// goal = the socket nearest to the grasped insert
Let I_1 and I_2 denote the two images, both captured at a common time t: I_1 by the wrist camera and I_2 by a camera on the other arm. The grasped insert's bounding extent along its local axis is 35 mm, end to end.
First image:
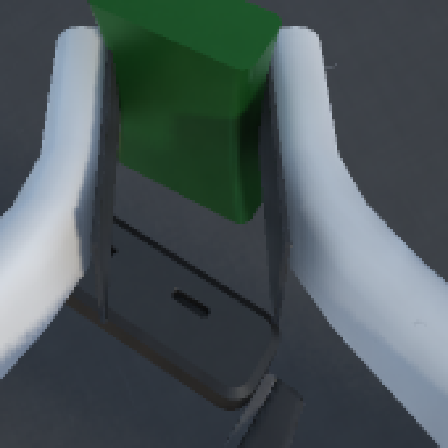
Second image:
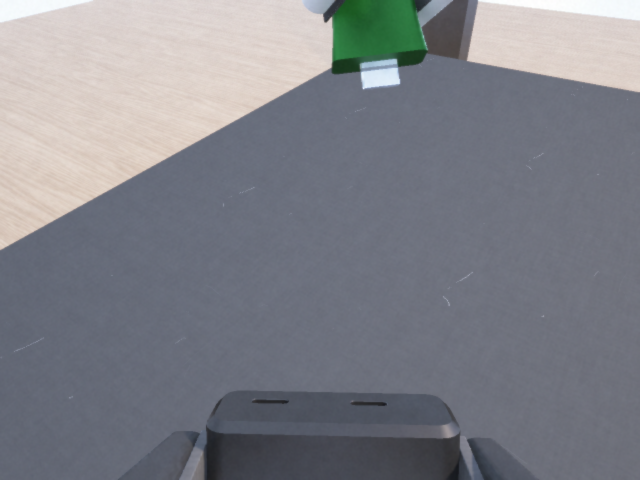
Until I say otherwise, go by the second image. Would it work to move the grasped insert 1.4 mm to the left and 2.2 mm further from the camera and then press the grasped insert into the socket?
No. Swing the grasped insert's back end 8° to the right and 5° nearer to the camera, pivoting on its tip. Then make that move, and slide it straight in.
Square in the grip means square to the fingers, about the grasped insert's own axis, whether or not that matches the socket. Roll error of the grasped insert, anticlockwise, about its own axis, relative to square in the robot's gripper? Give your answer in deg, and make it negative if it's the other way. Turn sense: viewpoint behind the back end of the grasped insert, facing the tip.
-32
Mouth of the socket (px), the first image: [190, 303]
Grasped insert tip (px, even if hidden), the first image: [194, 189]
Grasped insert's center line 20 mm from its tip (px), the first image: [188, 97]
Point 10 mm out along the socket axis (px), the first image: [191, 289]
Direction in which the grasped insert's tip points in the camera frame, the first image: [0.05, 0.64, 0.77]
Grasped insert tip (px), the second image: [381, 87]
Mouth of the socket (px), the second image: [368, 403]
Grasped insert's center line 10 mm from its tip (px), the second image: [375, 37]
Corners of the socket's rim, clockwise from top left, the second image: [350, 400], [386, 401], [387, 405], [350, 404]
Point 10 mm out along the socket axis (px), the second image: [369, 359]
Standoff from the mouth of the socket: 67.4 mm
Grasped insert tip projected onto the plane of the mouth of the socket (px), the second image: [375, 408]
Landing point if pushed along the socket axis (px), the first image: [189, 316]
